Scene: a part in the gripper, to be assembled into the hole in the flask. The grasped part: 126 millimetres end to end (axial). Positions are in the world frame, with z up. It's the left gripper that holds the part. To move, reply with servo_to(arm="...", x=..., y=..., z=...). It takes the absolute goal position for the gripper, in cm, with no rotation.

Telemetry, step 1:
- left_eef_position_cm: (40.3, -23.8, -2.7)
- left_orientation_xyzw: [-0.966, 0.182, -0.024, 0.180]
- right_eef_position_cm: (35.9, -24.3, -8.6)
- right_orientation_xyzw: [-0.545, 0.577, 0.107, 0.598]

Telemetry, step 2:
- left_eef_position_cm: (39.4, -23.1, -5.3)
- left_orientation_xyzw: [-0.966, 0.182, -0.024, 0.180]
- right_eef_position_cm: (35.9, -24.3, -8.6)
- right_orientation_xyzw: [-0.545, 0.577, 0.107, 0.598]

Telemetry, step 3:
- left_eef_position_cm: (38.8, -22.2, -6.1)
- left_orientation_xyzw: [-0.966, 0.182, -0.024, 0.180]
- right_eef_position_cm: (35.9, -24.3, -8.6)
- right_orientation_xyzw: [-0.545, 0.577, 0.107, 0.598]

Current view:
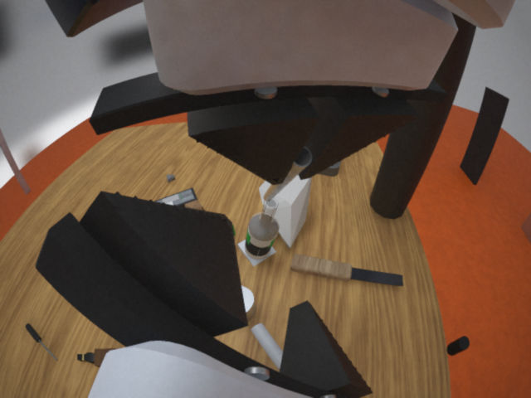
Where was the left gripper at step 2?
(39.4, -23.1, -5.3)
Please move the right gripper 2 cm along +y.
servo_to(arm="right", x=35.9, y=-22.3, z=-8.6)
